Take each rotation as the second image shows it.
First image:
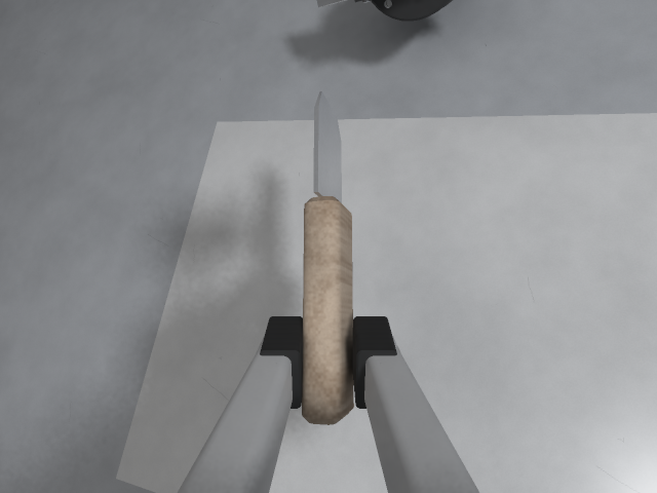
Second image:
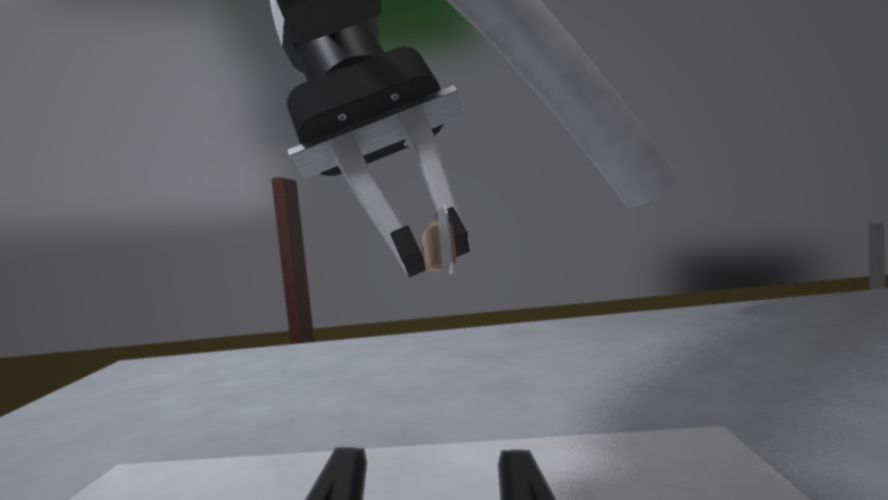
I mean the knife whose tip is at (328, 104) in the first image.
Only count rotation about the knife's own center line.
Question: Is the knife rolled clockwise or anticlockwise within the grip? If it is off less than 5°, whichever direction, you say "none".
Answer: Clockwise
